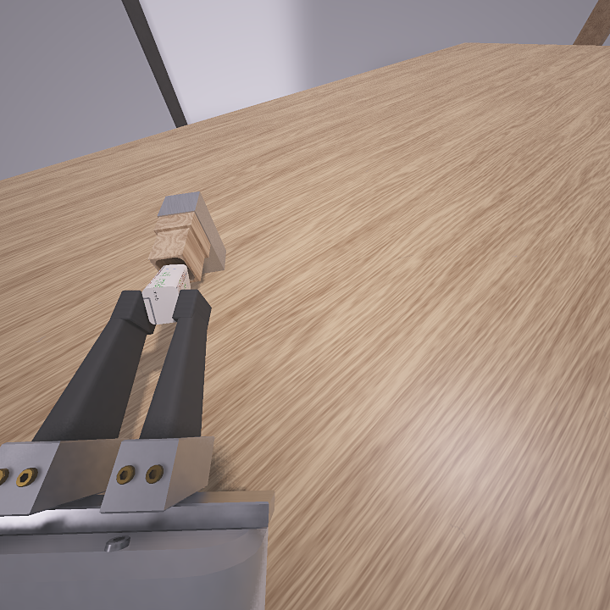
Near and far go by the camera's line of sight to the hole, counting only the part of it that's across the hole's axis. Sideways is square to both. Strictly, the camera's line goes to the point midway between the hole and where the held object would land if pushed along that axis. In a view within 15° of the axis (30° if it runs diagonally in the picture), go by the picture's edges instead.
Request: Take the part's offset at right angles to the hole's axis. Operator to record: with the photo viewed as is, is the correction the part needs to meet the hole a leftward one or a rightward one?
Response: Leftward

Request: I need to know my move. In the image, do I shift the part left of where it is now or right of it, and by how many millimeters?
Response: Left of it, 1.5 mm

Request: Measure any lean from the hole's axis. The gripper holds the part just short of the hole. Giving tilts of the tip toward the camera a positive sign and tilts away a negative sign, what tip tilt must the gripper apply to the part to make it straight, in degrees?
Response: +31.6°

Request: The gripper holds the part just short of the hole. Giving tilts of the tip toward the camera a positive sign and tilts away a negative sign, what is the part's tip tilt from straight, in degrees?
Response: -31.6°

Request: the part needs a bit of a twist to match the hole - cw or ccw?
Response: ccw

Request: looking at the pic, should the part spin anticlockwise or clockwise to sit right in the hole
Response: anticlockwise

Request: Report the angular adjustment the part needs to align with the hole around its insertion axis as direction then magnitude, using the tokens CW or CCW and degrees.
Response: CCW 13.1
